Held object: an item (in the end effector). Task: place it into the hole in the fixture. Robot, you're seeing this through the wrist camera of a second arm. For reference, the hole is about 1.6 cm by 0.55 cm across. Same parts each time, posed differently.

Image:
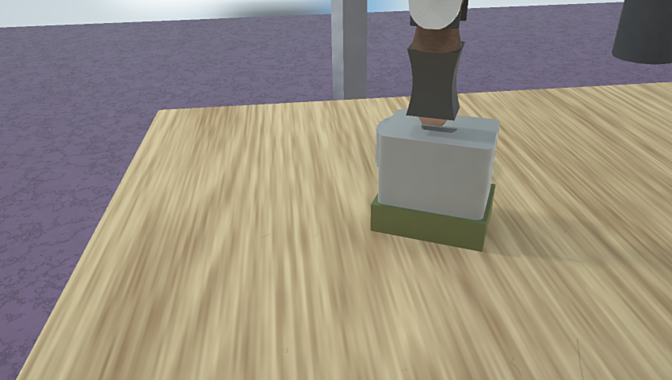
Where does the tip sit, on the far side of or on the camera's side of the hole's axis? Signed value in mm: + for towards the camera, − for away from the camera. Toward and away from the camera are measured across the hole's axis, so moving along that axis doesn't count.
2.2
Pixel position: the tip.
(432, 123)
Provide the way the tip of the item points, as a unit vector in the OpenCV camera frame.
[0.06, 0.83, 0.56]

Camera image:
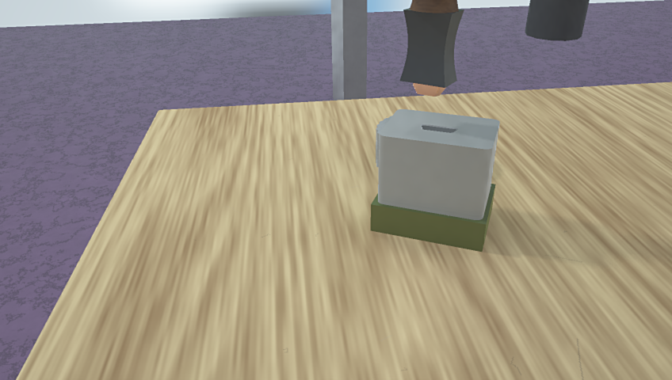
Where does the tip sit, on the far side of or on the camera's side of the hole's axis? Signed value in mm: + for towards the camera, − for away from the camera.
-1.0
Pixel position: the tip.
(427, 94)
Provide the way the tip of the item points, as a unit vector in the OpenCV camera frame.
[0.00, 0.89, 0.45]
